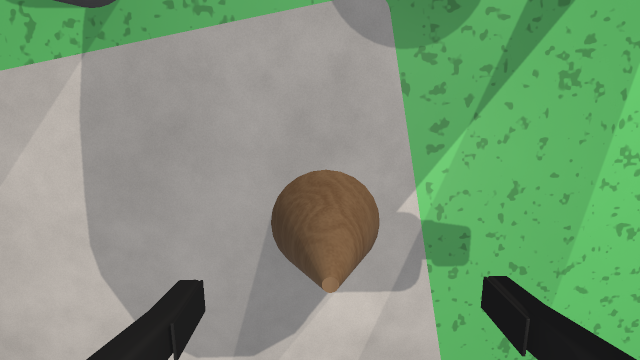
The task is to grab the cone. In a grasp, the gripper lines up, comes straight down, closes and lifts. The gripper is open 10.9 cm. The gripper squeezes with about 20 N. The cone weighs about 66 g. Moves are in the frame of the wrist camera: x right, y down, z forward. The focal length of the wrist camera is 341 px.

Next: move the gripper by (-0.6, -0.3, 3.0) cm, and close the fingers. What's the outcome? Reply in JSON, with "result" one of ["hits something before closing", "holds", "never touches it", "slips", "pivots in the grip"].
{"result": "holds"}
